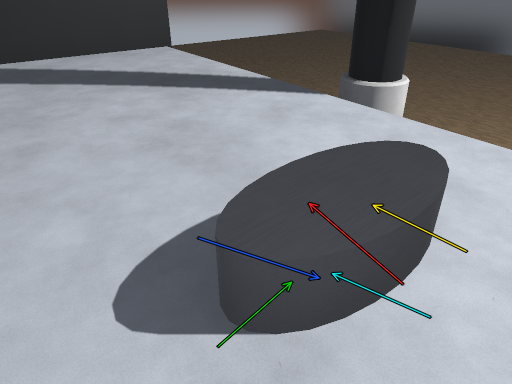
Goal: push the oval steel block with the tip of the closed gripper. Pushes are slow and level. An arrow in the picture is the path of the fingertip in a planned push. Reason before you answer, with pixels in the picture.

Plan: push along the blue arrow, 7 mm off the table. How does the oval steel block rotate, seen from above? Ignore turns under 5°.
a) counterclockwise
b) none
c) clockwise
Center of mass: [342, 217]
Path: [198, 238] to [318, 277]
Looking along the push, its line passes 38 mm right of the center of mass.
Pushing on the right turns it counterclockwise.
Answer: a
